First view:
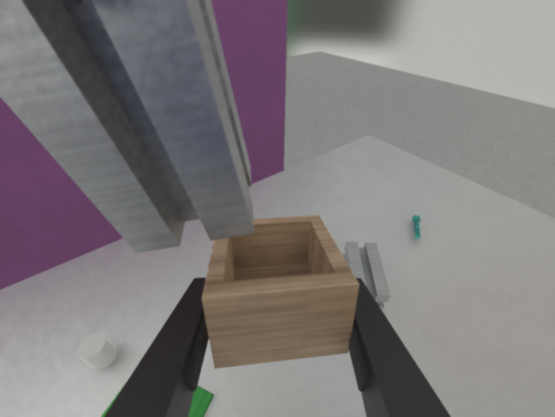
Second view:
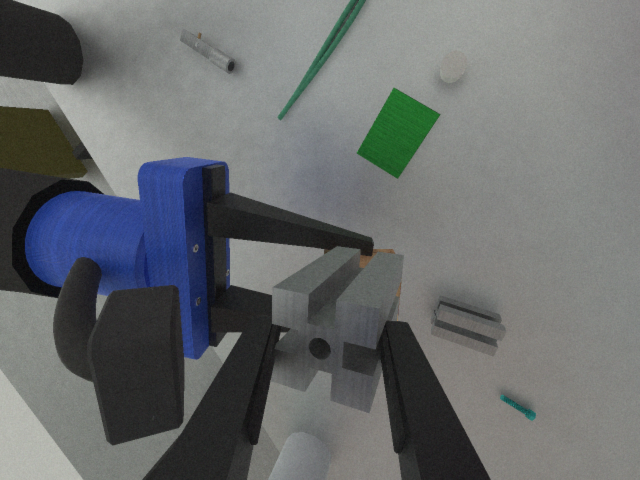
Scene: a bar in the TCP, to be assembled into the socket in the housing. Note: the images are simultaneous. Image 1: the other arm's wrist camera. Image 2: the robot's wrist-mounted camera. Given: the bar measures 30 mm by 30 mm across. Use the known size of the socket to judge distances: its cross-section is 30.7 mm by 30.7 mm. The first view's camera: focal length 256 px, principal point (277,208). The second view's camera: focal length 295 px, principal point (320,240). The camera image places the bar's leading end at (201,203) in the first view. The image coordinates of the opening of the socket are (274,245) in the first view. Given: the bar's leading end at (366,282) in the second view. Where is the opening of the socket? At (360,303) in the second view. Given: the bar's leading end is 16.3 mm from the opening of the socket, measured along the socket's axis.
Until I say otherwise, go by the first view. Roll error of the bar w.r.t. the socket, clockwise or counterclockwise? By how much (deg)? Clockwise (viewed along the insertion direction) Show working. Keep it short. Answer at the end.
Across its tip, its midline runs from (151,211) to (252,194)
Matched to the socket, that would run from (150,212) to (251,193)
So it's rolled about 1° clockwise
Answer: 1° clockwise
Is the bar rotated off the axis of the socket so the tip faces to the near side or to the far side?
Far side
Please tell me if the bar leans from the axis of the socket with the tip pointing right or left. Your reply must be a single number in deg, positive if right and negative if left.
10
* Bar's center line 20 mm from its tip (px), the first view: (173,142)
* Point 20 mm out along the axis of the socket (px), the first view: (273,188)
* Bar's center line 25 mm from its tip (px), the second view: (352,303)
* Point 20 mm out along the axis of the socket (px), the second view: (364,326)
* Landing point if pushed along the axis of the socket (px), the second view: (363,267)
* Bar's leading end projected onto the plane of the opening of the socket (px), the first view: (208,249)
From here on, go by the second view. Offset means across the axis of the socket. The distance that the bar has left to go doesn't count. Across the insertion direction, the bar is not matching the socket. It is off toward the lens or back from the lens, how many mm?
Toward the lens, 20.7 mm.
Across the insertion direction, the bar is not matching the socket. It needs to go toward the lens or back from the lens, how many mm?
Back from the lens, 20.7 mm.
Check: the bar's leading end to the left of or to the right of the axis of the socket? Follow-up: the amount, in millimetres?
4.5 mm right
